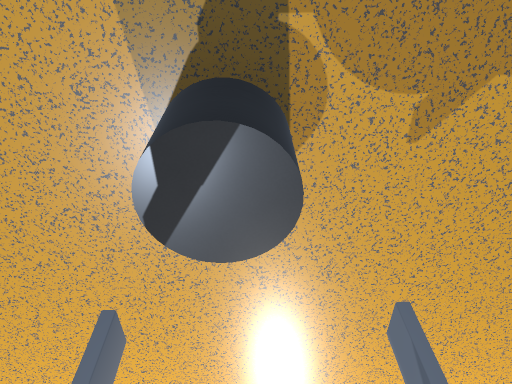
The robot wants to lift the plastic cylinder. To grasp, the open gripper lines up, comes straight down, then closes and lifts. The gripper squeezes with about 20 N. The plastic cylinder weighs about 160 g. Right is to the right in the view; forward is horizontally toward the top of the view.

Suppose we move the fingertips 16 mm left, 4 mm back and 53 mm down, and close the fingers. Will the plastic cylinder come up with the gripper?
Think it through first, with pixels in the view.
Open fingertips: [121, 238] and [319, 232]
Their height above the table: 33 mm
Way in: clear.
The fingers overlap it by 19 mm from their tips.
They only catch its edge, so the first finger pushes it aside.
Answer: No

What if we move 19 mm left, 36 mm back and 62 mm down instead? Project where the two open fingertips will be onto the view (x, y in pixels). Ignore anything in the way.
[132, 271] and [305, 266]
